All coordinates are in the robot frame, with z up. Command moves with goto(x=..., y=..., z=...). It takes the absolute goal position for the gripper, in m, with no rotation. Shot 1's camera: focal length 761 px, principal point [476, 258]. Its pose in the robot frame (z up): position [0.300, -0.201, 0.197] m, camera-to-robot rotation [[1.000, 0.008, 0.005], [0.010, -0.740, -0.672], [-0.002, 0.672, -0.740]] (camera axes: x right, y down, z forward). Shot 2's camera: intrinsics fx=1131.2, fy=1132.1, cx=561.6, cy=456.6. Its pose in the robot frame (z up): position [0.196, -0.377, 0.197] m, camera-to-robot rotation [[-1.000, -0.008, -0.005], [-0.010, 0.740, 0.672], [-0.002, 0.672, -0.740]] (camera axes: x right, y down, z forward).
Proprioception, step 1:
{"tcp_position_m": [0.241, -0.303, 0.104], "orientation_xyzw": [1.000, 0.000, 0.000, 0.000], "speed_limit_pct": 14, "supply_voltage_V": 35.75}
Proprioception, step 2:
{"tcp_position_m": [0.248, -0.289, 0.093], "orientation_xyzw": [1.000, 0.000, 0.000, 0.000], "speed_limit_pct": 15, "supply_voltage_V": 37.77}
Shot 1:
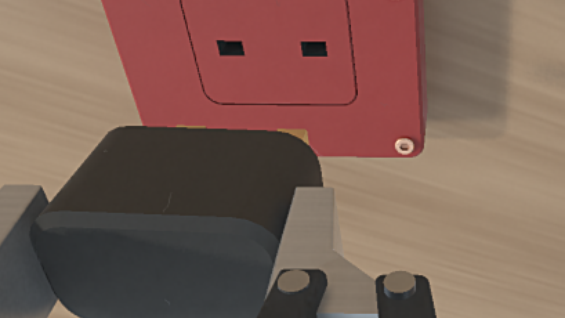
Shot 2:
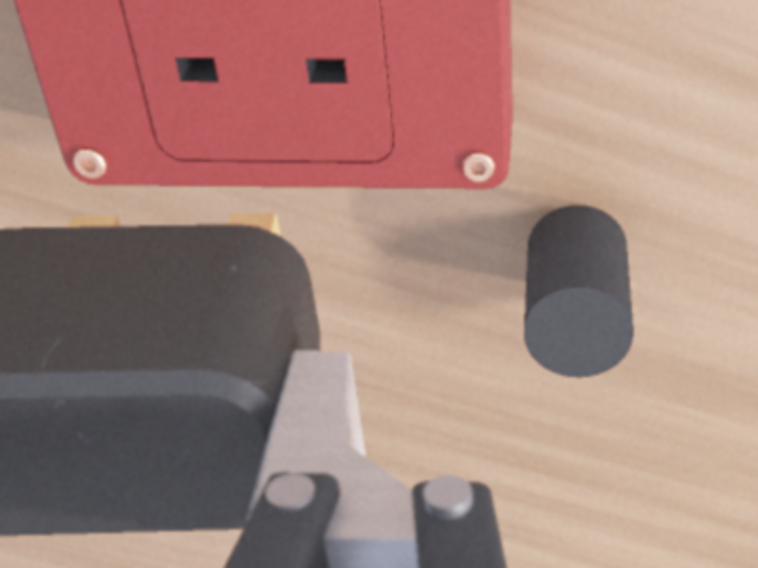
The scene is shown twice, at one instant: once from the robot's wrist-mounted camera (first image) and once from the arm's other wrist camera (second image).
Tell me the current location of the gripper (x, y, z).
[0.248, -0.289, 0.093]
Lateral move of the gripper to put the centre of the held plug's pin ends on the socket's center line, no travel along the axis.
goto(x=0.245, y=-0.292, z=0.093)
